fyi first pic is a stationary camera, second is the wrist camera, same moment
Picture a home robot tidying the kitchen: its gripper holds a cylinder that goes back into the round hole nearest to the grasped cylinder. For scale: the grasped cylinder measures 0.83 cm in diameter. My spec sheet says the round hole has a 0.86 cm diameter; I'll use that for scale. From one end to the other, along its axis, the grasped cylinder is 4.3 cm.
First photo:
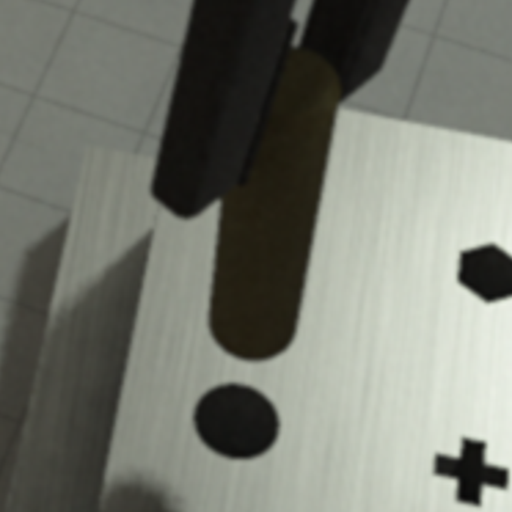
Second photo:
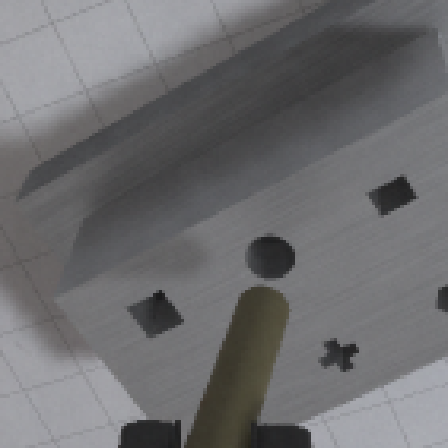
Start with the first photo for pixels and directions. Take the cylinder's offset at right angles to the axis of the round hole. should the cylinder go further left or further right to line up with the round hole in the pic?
further right
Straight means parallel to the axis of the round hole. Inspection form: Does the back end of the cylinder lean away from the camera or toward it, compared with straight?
The back end leans 6° toward the camera.
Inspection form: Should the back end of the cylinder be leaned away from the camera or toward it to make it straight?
The back end should be leaned 6° away from the camera.
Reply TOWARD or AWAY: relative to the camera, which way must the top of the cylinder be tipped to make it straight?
AWAY
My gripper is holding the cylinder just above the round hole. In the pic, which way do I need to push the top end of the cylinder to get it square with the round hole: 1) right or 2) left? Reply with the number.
1
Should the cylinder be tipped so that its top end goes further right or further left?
right
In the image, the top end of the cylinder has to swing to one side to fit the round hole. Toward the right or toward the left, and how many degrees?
Toward the right, 3°
